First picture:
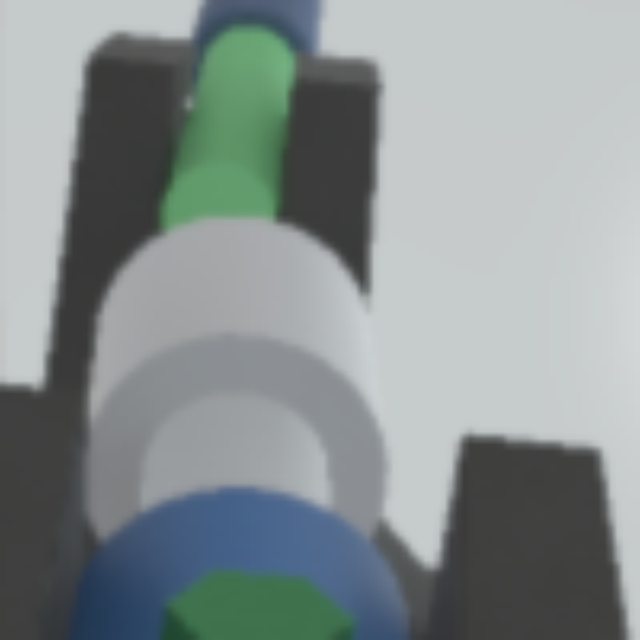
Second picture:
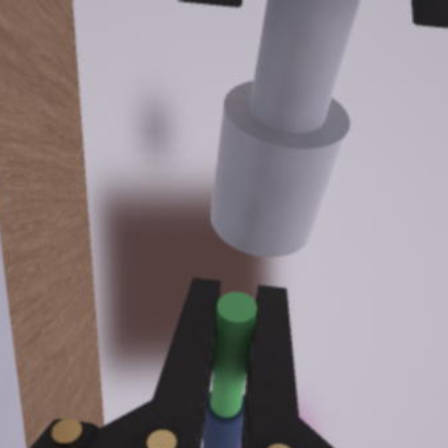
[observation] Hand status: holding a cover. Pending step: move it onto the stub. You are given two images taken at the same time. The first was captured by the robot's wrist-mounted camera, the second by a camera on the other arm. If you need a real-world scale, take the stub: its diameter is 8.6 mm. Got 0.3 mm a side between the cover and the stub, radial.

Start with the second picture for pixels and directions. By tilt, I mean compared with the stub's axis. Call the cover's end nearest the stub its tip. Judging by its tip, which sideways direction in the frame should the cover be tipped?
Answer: Right
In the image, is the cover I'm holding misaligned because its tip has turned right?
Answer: No
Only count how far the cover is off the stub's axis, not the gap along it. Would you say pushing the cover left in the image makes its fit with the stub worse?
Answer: No
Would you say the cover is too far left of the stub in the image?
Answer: No
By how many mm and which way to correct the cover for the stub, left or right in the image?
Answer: 3 mm left
